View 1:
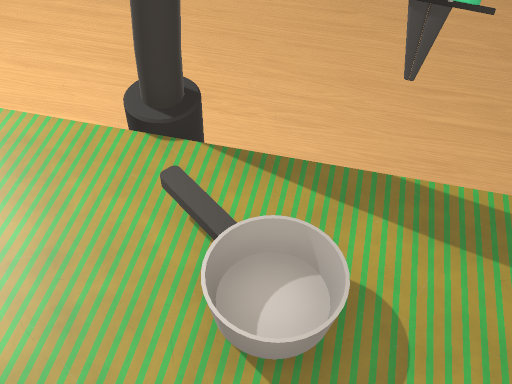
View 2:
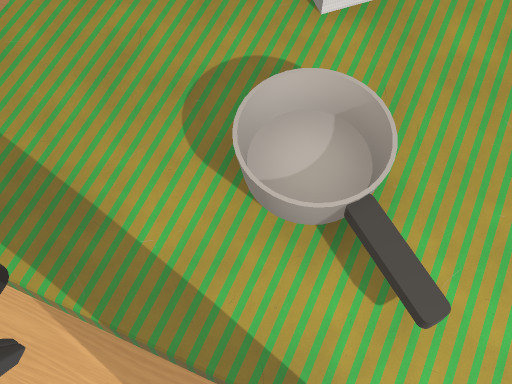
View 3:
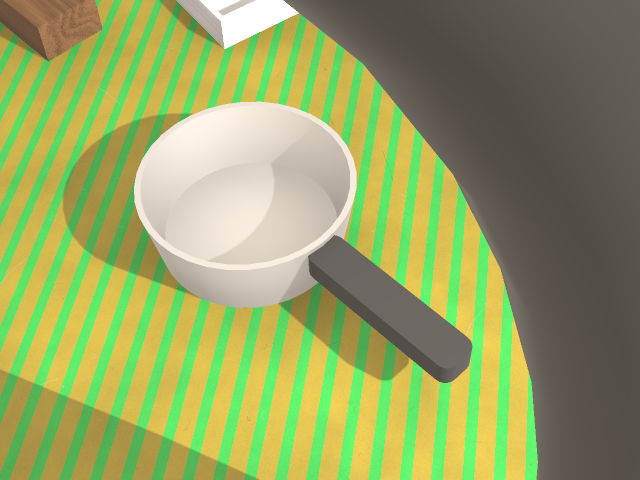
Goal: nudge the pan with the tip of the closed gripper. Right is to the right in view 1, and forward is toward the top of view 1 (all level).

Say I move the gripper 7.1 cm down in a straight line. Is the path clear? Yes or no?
Yes
